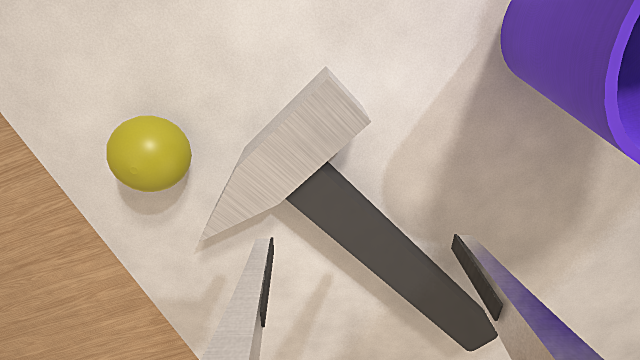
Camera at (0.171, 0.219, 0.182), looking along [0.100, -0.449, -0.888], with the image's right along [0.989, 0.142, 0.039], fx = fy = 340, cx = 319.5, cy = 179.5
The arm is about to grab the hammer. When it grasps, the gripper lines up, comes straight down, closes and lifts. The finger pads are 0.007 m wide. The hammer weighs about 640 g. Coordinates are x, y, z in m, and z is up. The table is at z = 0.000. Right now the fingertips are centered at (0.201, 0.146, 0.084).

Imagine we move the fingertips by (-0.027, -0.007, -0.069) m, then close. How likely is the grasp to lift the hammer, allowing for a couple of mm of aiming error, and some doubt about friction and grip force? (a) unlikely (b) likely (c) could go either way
c

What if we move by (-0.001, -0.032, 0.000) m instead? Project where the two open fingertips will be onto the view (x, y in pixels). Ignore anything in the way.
(265, 307) and (425, 303)

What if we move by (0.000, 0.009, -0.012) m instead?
(278, 206) and (447, 204)
